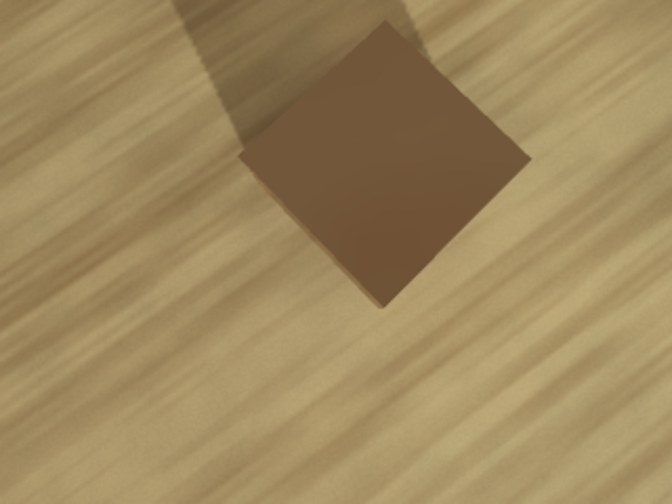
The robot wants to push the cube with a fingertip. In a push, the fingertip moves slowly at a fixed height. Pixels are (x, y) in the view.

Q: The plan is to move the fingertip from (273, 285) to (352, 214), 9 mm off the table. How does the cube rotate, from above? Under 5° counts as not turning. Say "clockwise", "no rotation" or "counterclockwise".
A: no rotation
